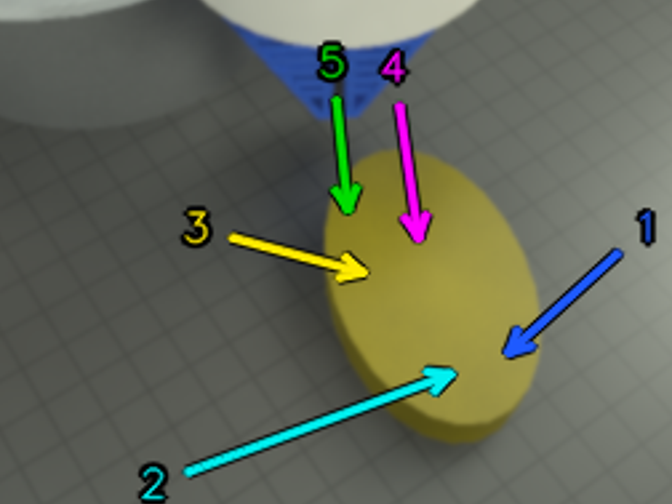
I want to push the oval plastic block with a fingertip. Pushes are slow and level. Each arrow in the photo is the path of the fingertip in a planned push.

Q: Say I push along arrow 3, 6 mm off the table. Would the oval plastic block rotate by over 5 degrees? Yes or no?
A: No
